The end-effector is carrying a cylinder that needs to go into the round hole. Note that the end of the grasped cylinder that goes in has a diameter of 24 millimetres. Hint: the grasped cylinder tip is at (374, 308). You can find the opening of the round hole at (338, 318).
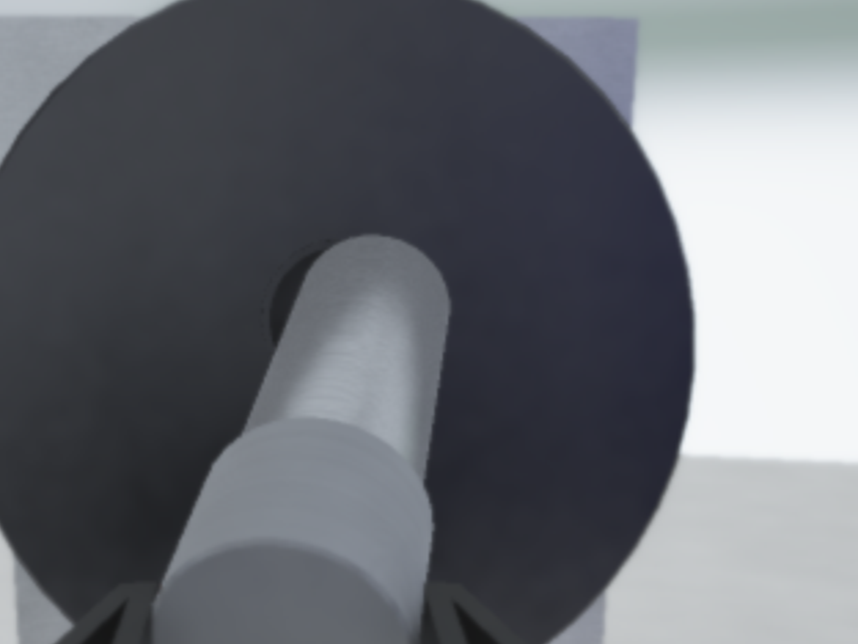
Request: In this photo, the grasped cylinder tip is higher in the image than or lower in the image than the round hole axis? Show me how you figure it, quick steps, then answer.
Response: Leading end at (374, 308), round hole at (338, 318)
Gap along the axis ≈ 18.6 mm
Pushed straight in, it lands at (363, 303)
Its miss has a component of 15.7 px toward the top of the picture
Scale that way ≈ 5.86 px/mm
Offset = 15.7 / 5.86 = 2.7 mm
=> higher
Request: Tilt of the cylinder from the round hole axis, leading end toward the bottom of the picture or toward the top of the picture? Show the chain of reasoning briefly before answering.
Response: Leading end at (374, 308)
50 mm back along its center line: (332, 460)
If it were straight, that would be at (413, 326)
The difference has a component of 136.5 px toward the bottom of the picture
At about 7.98 px/mm, that's 136.5 / 7.98 = 17.1 mm
Its tail end leans asin(17.1 / 50) = 20° that way, so its leading end points toward the top of the picture
=> up
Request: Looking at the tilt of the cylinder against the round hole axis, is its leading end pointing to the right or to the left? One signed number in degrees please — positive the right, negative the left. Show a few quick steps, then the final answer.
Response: Leading end at (374, 308)
50 mm back along its center line: (332, 460)
If it were straight, that would be at (413, 326)
The difference has a component of 75.7 px to the left
At about 7.93 px/mm, that's 75.7 / 7.93 = 9.5 mm
Its tail end leans asin(9.5 / 50) = 11° that way, so its leading end points to the right
=> 11
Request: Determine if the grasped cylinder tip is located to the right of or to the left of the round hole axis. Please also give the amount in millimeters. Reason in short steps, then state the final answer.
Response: Leading end at (374, 308), round hole at (338, 318)
Gap along the axis ≈ 18.6 mm
Pushed straight in, it lands at (363, 303)
Its miss has a component of 24.9 px to the right
Scale that way ≈ 5.74 px/mm
Offset = 24.9 / 5.74 = 4.3 mm
=> 4.3 mm right
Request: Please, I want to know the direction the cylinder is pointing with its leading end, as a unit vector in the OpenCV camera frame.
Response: [0.16, -0.55, 0.82]
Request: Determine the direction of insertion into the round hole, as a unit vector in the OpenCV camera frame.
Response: [-0.03, -0.24, 0.97]
